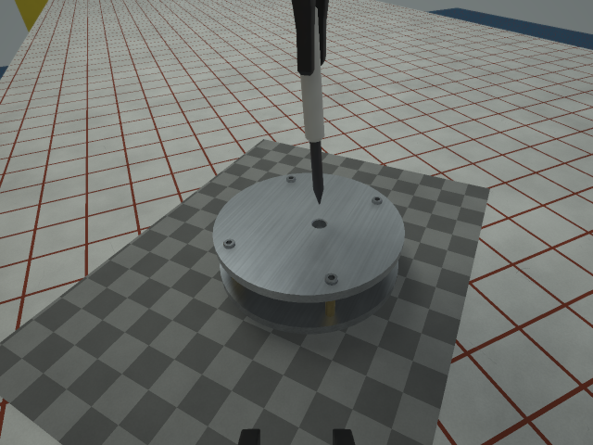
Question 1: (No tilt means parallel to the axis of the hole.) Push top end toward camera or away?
toward

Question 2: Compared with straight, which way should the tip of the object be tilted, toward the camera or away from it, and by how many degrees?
Away from the camera, 12°

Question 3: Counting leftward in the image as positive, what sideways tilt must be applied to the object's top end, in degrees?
-4°

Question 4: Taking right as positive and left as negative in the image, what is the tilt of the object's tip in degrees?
4°

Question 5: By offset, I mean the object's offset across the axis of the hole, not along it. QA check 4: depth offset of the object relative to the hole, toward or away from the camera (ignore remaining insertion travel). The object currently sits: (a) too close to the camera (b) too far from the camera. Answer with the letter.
b
